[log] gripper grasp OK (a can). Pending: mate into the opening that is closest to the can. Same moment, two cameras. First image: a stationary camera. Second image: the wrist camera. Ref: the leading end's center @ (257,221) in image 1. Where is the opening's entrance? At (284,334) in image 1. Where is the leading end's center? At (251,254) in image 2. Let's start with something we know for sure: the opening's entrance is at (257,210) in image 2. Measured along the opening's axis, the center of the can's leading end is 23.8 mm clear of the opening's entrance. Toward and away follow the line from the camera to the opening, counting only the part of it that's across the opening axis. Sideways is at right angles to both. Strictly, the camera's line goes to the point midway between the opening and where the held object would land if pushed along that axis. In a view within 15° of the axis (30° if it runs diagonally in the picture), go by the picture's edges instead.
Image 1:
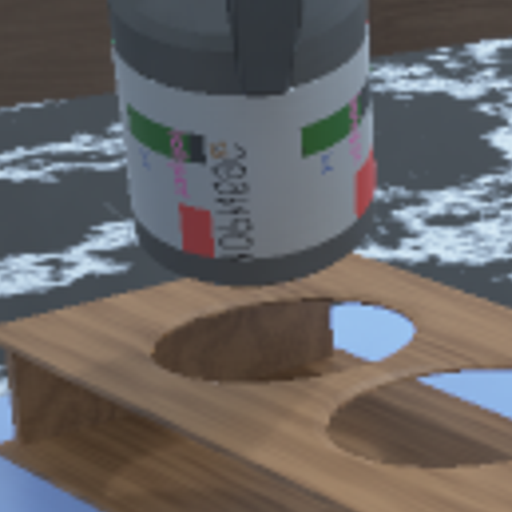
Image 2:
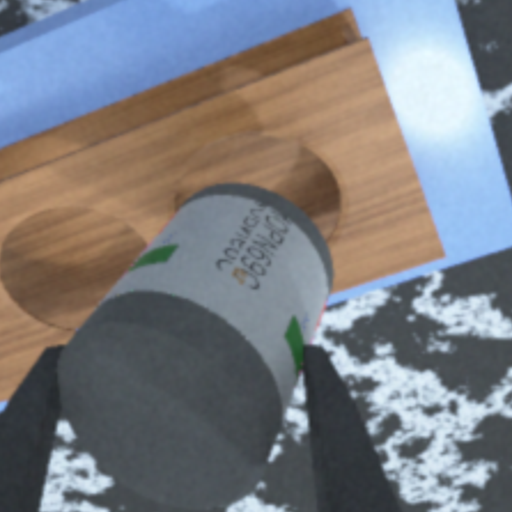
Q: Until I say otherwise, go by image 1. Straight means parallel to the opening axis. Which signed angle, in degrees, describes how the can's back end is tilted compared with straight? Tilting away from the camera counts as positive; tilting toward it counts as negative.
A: -22°

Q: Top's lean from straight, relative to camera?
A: 22° toward the camera.

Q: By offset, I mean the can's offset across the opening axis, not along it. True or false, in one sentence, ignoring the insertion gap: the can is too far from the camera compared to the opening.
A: False, it is not too far from the camera.

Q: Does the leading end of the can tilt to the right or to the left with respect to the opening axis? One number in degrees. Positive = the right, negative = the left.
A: 0
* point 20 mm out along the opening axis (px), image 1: (277,234)
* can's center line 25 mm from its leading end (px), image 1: (248,113)
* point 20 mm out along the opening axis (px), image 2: (261,255)
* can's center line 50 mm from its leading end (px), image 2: (162,407)
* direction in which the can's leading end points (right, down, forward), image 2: [0.36, -0.37, 0.86]
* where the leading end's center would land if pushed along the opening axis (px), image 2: (248,199)
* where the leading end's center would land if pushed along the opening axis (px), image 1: (266,341)

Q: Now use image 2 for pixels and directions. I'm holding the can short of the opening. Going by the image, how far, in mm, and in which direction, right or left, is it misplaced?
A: 2.5 mm, left

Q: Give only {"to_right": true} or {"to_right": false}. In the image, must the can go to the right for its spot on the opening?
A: {"to_right": true}
